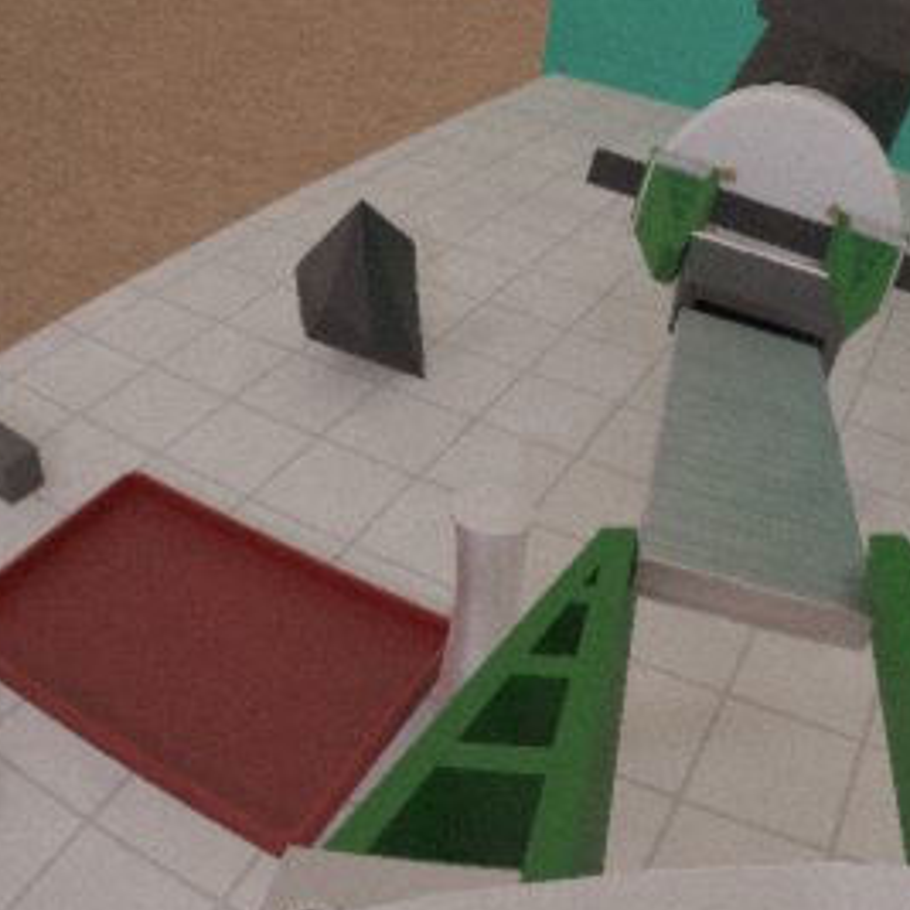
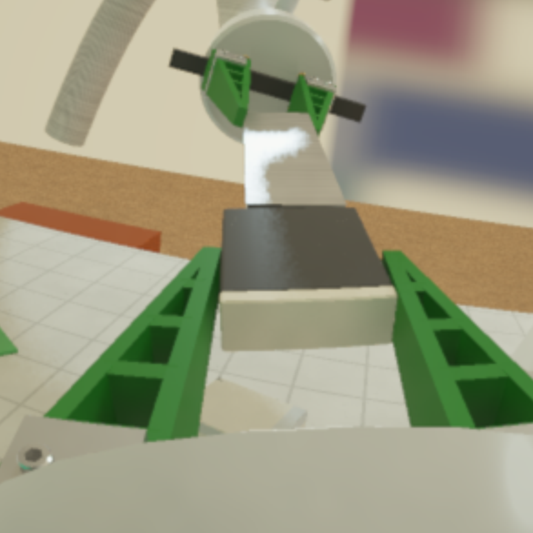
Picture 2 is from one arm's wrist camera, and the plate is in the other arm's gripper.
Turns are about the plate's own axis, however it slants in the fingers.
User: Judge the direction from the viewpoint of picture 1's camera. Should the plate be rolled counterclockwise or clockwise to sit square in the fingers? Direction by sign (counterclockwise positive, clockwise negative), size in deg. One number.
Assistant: 15.3
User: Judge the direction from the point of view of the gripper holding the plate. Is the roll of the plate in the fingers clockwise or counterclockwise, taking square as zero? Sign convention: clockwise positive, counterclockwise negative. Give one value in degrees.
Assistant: 15.3
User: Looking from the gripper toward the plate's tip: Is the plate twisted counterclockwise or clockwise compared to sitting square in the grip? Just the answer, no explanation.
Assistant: clockwise
